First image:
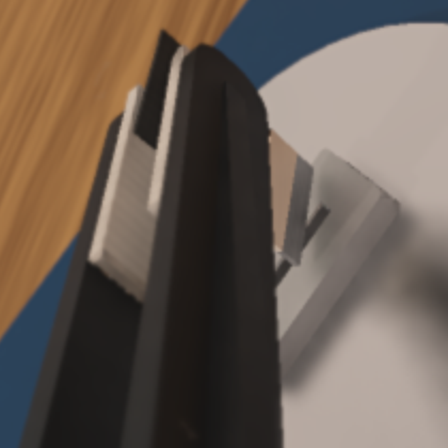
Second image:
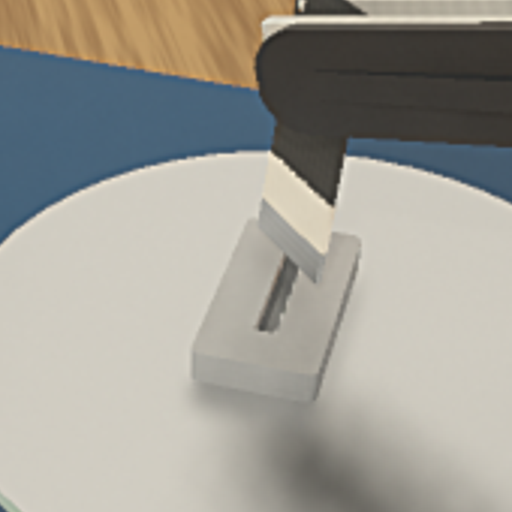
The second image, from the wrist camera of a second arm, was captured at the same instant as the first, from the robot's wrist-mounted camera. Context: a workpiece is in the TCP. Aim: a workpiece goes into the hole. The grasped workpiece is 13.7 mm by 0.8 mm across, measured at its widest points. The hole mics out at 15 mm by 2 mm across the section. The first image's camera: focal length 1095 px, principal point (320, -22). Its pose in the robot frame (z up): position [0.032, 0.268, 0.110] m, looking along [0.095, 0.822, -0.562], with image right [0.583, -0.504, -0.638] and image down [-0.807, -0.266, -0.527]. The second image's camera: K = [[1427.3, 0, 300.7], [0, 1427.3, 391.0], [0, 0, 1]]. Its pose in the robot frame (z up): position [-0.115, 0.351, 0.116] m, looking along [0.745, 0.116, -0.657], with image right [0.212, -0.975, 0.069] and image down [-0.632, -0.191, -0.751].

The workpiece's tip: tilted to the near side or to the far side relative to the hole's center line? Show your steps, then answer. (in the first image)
Tip at (304, 216)
30 mm back along its center line: (158, 87)
If it were straight, that would be at (130, 106)
The difference has a component of 11.7 px to the near side
At about 4.62 px/mm, that's 11.7 / 4.62 = 2.5 mm
Its back end leans asin(2.5 / 30) = 5° that way, so its tip points to the far side
So: Far side
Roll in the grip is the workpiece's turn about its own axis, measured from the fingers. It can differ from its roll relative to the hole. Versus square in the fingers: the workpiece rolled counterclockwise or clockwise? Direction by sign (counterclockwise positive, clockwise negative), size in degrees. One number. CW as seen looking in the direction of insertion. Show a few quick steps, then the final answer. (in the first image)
Across its tip, its midline runs from (297, 266) to (311, 169)
Square in the fingers, that would run from (320, 256) to (290, 178)
So it's rolled about 27° clockwise
So: -27
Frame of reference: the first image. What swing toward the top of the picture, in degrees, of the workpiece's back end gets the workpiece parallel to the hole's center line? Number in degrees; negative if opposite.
-6
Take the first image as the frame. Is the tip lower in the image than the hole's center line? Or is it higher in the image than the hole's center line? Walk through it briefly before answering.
Tip at (304, 216), hole at (290, 256)
Gap along the axis ≈ 1.5 mm
Pushed straight in, it lands at (312, 220)
Its miss has a component of 42.3 px toward the top of the picture
Scale that way ≈ 8.07 px/mm
Offset = 42.3 / 8.07 = 5.2 mm
So: Higher
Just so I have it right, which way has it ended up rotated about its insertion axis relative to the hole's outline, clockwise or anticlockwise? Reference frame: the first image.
Anticlockwise
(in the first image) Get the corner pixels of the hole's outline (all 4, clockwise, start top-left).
(320, 204), (328, 211), (258, 310), (251, 302)
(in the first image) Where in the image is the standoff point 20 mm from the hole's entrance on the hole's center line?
(177, 190)
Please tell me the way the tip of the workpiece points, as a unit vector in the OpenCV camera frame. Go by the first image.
[0.53, 0.60, 0.60]
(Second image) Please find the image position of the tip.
(288, 254)
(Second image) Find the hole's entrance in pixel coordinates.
(280, 291)
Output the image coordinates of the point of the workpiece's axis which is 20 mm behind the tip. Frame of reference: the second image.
(316, 96)
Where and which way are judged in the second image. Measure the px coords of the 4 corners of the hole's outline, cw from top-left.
(286, 253), (303, 256), (274, 331), (257, 328)
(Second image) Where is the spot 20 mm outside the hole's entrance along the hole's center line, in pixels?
(292, 140)
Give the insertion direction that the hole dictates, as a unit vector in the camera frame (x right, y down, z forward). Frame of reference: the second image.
[-0.07, 0.75, 0.66]
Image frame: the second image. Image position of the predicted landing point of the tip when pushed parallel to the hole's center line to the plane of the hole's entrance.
(287, 264)
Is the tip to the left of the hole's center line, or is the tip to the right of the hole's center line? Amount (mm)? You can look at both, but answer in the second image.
0.5 mm right
